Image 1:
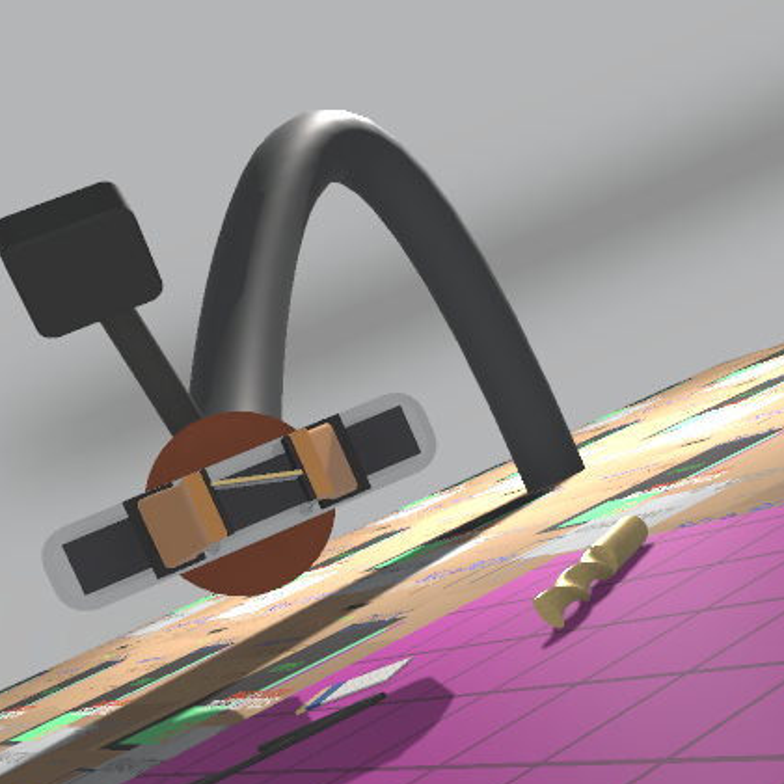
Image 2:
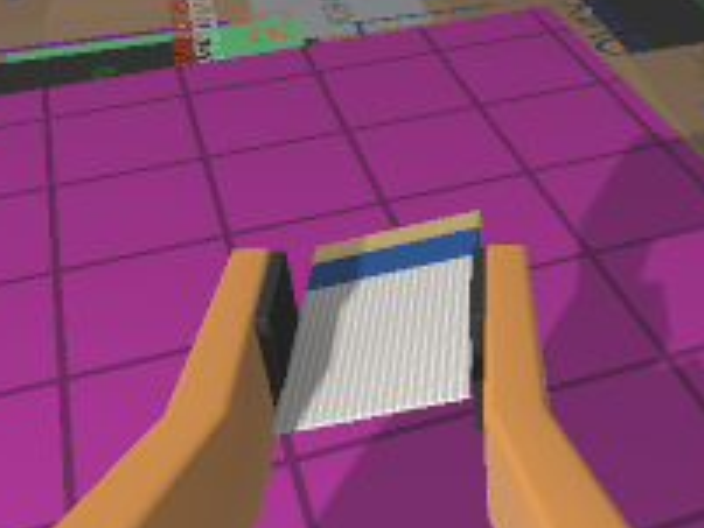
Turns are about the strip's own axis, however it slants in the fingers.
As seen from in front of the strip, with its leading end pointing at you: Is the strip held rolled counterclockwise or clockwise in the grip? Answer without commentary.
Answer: Clockwise

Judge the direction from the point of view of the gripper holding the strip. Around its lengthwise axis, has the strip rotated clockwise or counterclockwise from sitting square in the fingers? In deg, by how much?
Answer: Counterclockwise, 15 degrees

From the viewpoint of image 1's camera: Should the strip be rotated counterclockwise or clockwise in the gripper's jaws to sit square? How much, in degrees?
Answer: Counterclockwise, 15 degrees

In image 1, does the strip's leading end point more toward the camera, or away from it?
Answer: Toward

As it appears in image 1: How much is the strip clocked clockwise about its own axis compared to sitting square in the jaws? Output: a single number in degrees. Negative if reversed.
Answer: 15
